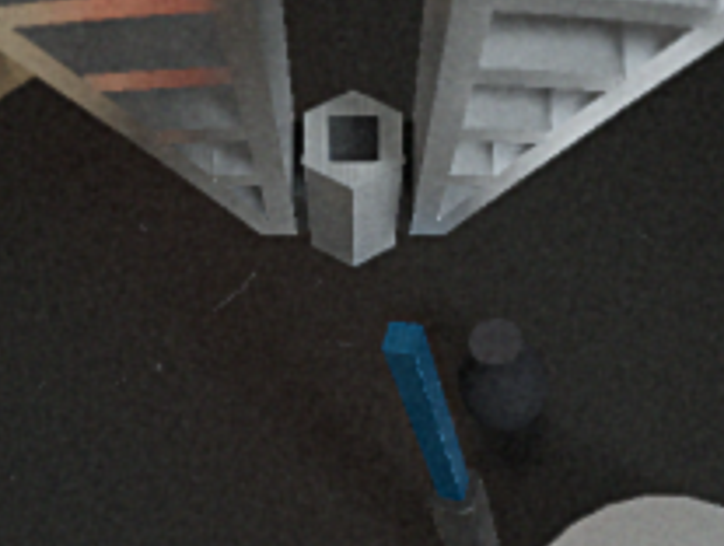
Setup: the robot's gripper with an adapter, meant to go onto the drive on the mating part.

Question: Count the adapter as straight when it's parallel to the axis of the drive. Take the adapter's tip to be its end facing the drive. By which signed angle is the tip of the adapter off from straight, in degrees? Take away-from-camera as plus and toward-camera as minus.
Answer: +18°
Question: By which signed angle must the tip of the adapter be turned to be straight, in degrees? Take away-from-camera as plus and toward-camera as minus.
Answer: -18°
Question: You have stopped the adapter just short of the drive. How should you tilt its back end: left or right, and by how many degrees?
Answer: Left, 7°
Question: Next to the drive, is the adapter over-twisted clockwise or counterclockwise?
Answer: counterclockwise
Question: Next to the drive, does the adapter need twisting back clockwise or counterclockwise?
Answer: clockwise
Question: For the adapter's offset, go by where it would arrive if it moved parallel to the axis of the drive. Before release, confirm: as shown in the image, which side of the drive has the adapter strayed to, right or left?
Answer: Left
